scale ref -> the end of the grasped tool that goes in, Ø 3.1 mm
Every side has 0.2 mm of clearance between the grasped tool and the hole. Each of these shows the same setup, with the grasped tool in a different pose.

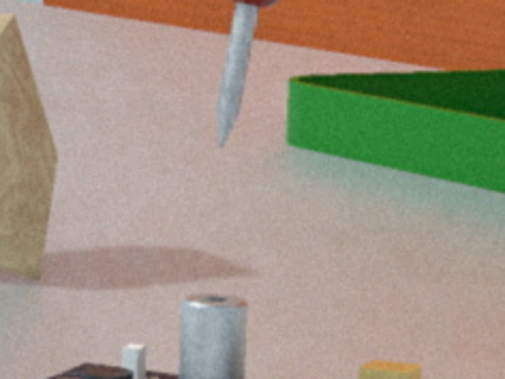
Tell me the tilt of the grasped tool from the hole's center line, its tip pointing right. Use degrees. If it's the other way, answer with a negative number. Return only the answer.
-9

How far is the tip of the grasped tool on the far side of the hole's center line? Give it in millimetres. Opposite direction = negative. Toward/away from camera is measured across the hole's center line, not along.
0
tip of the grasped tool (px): [221, 147]
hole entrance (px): [214, 299]
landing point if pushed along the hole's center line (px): [215, 299]

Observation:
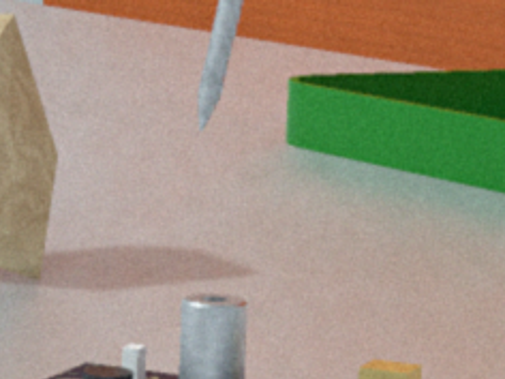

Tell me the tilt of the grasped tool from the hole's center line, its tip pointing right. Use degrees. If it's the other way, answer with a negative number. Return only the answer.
-11

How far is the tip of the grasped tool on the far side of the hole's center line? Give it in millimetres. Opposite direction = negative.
-1
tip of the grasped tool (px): [200, 131]
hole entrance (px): [214, 299]
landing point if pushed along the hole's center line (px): [194, 300]

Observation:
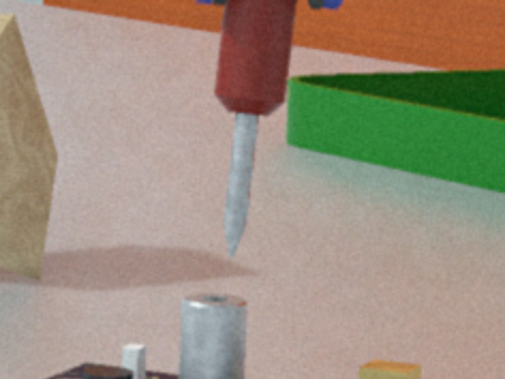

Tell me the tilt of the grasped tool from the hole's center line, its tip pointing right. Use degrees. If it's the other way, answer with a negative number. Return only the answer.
-4

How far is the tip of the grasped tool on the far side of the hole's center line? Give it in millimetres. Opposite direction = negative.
-6
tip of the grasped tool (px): [231, 257]
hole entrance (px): [214, 299]
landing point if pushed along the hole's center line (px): [229, 308]
